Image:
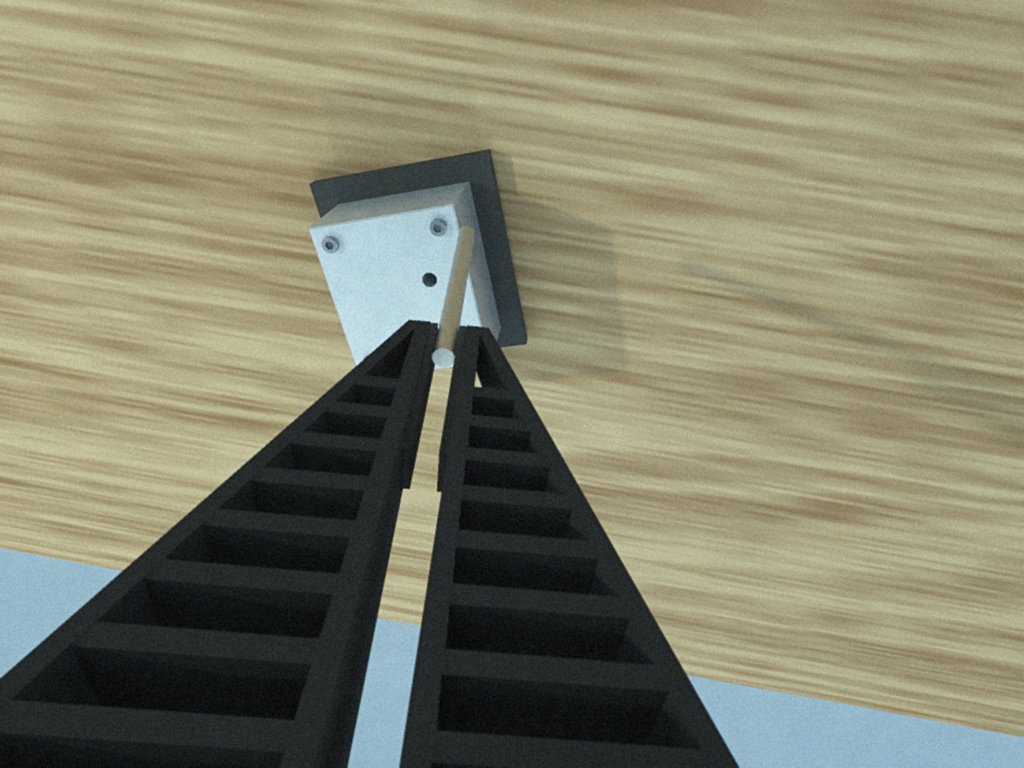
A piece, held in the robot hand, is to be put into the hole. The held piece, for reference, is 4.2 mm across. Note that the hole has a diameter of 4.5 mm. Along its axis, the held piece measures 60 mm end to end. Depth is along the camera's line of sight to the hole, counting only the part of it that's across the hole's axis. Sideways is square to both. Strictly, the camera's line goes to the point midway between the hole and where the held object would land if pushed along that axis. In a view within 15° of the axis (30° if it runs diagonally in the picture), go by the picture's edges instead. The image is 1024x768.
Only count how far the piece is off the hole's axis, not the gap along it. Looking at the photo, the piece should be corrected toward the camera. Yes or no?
No
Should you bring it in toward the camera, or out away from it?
Out away from it
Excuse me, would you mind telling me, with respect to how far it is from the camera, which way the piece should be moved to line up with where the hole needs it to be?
Farther from the camera
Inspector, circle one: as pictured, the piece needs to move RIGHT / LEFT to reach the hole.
Left
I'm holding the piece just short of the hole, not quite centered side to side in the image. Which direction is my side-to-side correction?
Leftward.
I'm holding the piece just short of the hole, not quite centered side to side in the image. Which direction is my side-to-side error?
Rightward.
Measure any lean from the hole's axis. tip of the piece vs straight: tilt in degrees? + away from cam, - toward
-2°
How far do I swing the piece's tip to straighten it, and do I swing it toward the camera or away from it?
2°, away from the camera
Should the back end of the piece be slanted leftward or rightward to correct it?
It should be slanted leftward.
